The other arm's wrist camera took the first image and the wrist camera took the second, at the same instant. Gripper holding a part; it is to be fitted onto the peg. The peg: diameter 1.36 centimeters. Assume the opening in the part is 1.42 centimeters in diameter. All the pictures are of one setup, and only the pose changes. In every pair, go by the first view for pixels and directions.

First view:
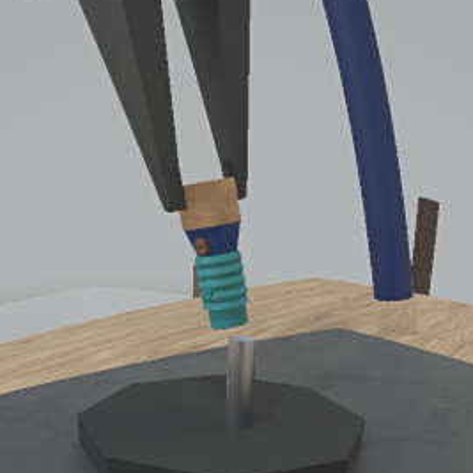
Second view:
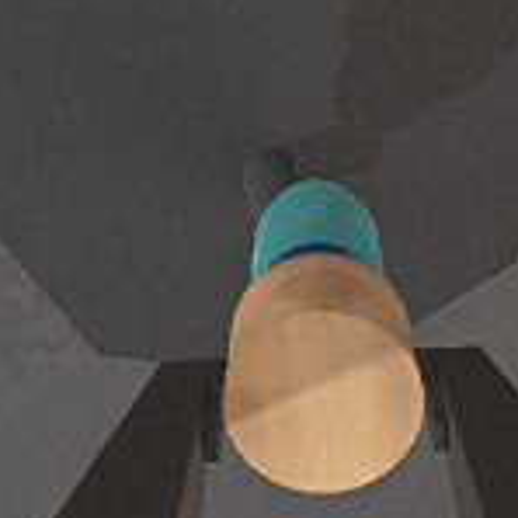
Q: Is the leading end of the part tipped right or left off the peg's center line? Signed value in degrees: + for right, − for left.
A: 12

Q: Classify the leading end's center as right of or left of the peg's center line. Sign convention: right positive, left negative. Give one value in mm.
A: -6.7

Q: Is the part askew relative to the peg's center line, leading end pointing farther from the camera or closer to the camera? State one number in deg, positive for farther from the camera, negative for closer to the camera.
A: 1

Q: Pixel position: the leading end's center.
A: [229, 324]

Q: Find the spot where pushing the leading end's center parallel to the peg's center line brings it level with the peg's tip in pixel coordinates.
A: [229, 333]

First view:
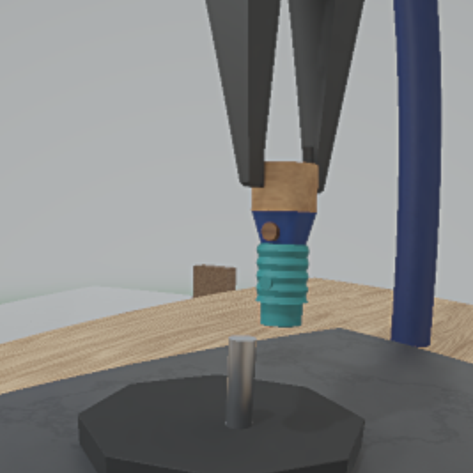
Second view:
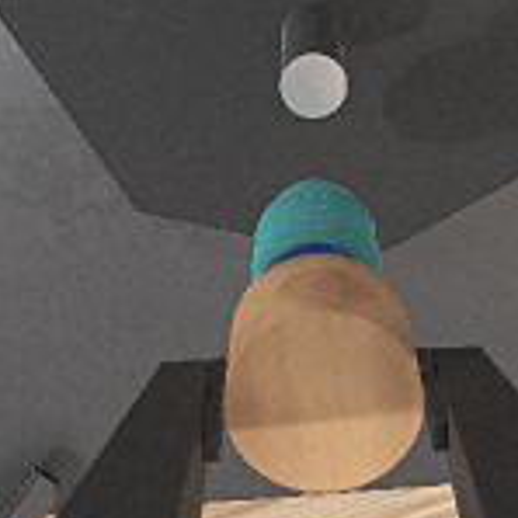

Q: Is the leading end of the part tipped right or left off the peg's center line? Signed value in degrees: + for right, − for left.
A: 2

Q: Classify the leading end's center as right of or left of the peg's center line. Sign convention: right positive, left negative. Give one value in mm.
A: 17.4

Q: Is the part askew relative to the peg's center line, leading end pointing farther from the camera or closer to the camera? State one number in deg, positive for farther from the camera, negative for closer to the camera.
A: -2

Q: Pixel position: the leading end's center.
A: [281, 324]

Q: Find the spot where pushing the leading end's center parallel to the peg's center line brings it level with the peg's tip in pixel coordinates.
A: [279, 349]

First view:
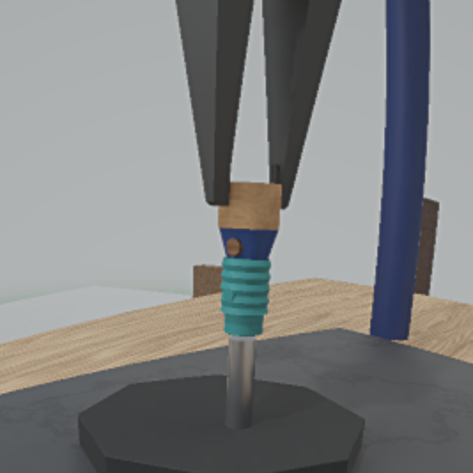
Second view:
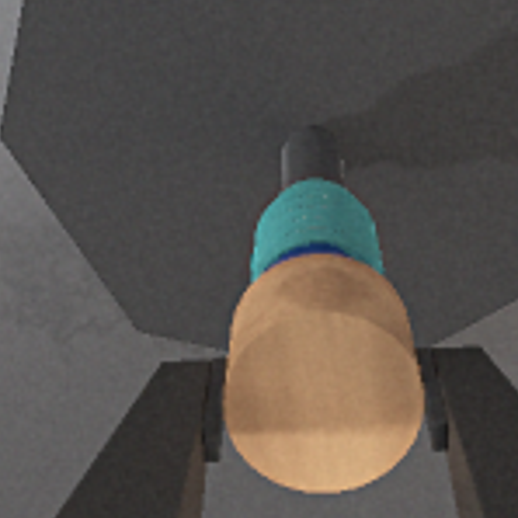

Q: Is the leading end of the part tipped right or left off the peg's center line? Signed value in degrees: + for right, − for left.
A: 0

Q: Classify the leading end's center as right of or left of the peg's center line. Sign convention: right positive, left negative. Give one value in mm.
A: 0.0

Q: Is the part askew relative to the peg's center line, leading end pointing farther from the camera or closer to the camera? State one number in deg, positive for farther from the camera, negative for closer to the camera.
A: 0

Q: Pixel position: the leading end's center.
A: [243, 332]

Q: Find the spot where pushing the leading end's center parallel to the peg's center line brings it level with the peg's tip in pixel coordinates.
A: [242, 338]

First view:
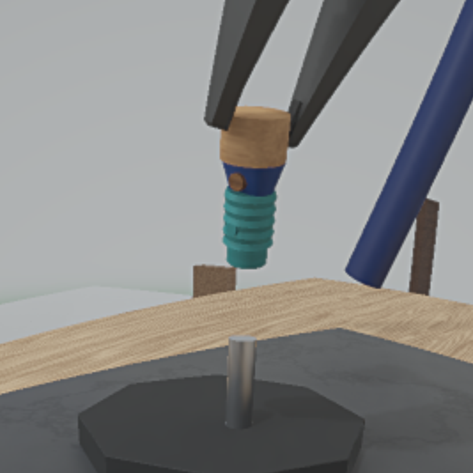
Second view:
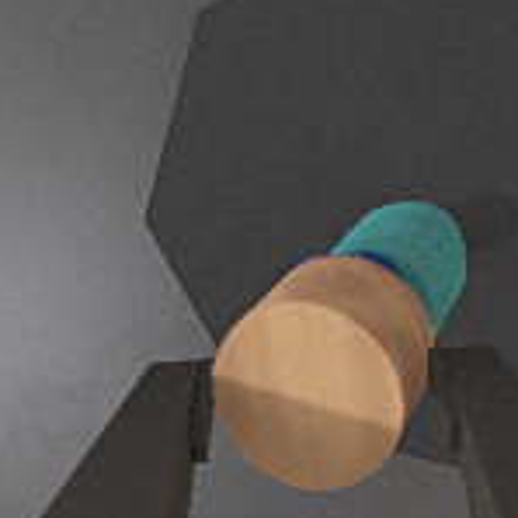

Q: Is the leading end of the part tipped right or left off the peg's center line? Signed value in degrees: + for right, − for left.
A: -1

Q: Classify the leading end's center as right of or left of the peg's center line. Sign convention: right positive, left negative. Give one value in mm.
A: -0.1

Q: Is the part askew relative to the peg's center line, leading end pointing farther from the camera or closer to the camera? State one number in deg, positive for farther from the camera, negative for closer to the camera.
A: 21

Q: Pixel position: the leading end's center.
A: [246, 261]

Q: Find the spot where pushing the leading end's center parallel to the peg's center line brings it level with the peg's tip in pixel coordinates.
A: [242, 338]

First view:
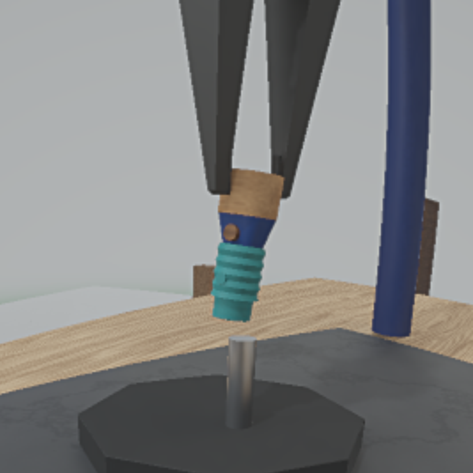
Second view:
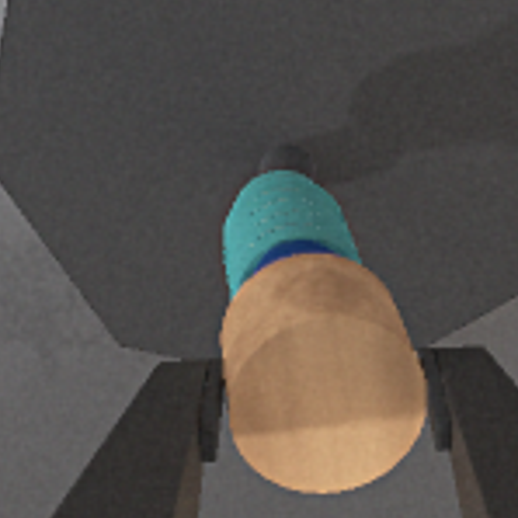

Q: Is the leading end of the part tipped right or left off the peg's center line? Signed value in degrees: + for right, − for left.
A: -6

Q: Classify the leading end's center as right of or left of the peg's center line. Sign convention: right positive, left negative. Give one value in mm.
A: -6.1

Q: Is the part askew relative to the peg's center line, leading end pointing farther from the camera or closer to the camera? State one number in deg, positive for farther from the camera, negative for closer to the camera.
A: -2

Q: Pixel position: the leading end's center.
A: [231, 318]

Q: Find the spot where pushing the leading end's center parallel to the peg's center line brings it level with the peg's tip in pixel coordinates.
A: [230, 335]
